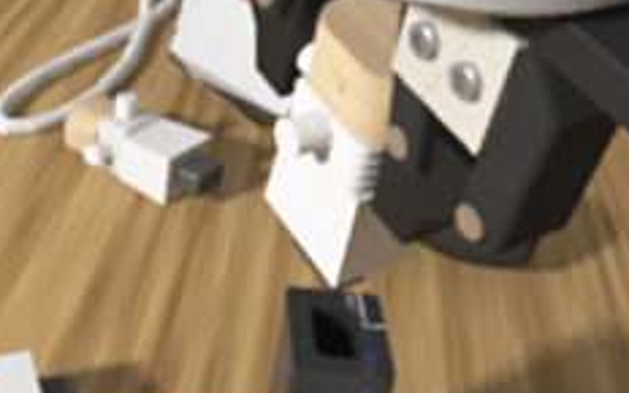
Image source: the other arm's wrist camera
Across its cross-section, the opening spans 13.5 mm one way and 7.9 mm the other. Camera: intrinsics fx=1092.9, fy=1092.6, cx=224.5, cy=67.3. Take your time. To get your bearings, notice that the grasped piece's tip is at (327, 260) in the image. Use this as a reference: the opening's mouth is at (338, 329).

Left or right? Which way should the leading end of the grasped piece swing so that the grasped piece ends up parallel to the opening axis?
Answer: right
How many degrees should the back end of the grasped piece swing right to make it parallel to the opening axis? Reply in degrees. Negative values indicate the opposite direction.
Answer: -3
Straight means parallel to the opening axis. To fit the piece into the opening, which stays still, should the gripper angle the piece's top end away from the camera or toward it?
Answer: Angle the top end 15 degrees away from the camera.
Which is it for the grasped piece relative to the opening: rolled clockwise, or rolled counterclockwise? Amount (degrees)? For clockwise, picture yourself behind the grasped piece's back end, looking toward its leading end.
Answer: 31° counterclockwise
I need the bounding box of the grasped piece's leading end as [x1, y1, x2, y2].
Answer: [289, 227, 365, 294]
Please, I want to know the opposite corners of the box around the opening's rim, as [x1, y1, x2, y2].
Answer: [312, 303, 365, 357]
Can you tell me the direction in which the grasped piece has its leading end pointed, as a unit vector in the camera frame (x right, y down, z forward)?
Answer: [-0.12, 0.76, 0.64]
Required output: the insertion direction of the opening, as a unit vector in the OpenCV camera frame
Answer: [-0.12, 0.90, 0.42]
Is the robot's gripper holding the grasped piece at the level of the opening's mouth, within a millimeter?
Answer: no
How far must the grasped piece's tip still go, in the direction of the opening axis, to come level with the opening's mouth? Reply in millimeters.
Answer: 14.1 mm
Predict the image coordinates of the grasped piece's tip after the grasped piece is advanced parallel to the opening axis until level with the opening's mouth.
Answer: (314, 327)
